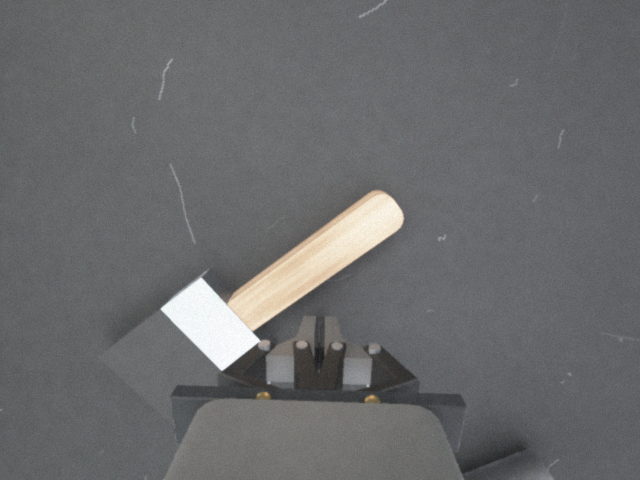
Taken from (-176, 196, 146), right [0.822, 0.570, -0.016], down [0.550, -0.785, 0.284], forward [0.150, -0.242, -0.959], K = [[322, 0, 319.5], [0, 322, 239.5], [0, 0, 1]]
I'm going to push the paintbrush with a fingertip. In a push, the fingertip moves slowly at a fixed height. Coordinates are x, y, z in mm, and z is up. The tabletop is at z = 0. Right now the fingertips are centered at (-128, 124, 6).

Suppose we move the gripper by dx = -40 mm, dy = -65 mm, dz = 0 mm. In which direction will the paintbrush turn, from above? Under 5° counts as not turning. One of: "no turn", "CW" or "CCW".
CW

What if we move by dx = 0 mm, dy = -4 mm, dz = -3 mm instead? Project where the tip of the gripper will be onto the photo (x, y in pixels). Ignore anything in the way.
(315, 329)

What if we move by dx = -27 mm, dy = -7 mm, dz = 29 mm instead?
(252, 345)
